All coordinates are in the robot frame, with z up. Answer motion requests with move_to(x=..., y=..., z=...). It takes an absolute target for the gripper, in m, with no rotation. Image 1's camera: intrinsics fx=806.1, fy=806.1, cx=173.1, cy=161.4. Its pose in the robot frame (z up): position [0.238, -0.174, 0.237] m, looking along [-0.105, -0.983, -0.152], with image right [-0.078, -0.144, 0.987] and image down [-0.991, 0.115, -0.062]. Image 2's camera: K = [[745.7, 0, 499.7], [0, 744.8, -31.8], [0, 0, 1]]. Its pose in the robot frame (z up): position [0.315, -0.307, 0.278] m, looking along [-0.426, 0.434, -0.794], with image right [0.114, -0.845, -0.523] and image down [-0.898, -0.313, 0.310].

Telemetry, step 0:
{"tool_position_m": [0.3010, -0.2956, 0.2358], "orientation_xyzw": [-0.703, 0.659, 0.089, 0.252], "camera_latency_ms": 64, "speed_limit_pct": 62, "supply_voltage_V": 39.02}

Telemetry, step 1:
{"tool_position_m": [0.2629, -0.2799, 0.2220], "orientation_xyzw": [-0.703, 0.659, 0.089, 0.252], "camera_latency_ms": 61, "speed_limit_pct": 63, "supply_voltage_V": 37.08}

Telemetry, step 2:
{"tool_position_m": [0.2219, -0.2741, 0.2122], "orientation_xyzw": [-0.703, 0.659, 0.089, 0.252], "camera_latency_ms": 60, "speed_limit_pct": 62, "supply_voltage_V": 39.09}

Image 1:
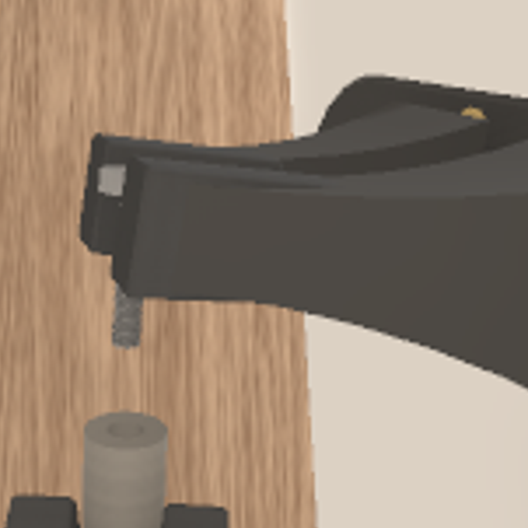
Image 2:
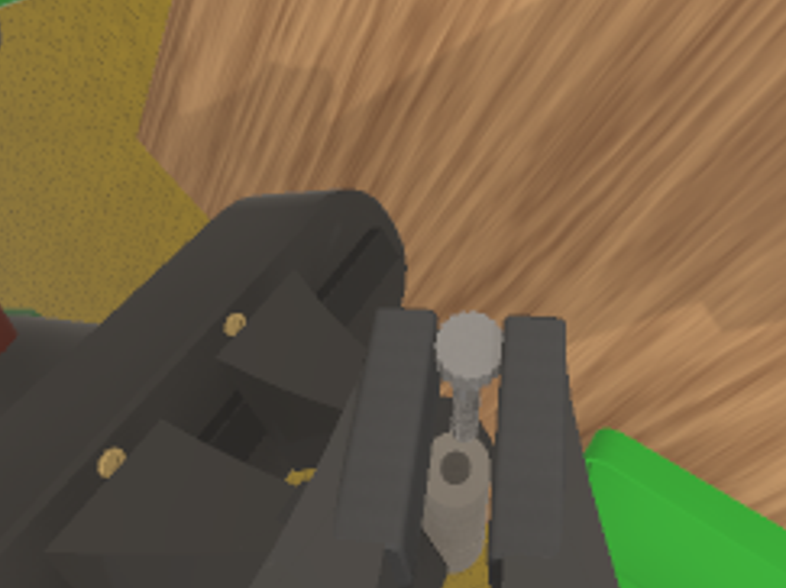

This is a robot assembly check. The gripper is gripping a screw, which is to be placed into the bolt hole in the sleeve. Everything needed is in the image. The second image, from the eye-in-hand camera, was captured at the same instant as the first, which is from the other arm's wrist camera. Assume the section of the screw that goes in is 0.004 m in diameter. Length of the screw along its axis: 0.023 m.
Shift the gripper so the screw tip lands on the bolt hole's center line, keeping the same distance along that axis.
move_to(x=0.2218, y=-0.2732, z=0.2127)

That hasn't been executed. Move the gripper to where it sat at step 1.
move_to(x=0.2629, y=-0.2799, z=0.2220)
